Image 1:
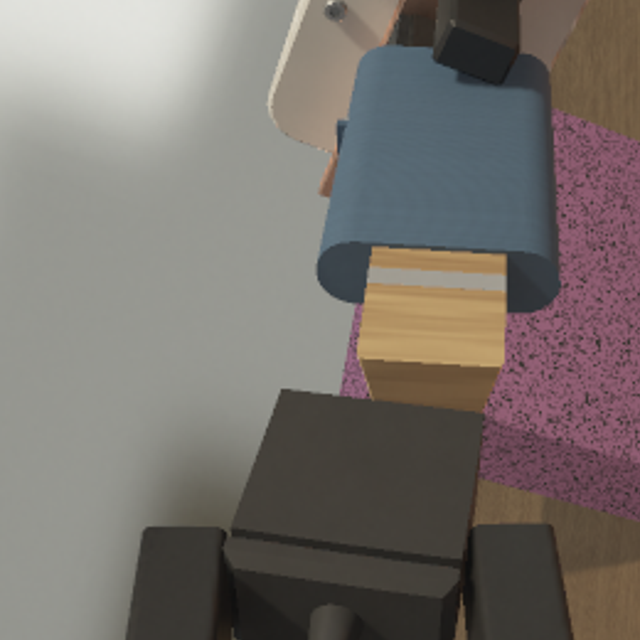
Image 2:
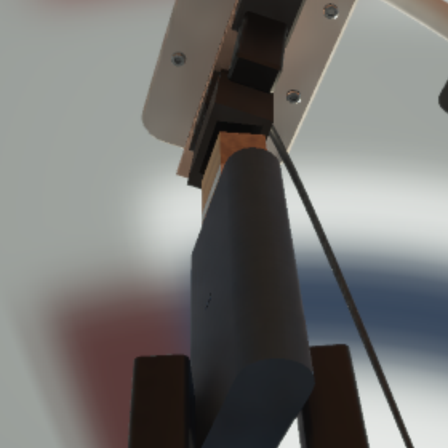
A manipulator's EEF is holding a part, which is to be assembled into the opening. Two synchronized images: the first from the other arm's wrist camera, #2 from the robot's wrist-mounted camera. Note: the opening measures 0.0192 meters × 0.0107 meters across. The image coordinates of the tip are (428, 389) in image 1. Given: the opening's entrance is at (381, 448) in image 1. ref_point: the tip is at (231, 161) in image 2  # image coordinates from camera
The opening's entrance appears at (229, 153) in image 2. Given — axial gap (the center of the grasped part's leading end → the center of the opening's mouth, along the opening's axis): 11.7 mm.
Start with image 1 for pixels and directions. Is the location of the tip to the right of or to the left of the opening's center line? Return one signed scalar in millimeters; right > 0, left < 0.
+4
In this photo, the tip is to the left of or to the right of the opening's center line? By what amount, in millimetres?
4 mm right
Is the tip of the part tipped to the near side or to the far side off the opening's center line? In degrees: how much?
6 degrees to the far side
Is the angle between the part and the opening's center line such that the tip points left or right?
right
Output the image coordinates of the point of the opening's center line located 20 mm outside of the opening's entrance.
(407, 343)
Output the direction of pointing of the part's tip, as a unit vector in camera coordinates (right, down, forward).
[-0.10, 0.69, -0.72]
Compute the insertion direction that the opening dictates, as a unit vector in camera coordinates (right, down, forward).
[-0.18, 0.59, -0.78]
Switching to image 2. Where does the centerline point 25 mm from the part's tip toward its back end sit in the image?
(235, 229)
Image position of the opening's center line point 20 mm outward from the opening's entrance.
(224, 193)
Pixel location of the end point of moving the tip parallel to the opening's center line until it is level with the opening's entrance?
(233, 139)
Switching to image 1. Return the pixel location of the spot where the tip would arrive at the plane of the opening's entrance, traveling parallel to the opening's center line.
(414, 453)
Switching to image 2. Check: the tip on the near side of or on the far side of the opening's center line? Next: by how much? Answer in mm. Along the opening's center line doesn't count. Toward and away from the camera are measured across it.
4 mm to the near side
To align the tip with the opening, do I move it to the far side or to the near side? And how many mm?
4 mm to the far side
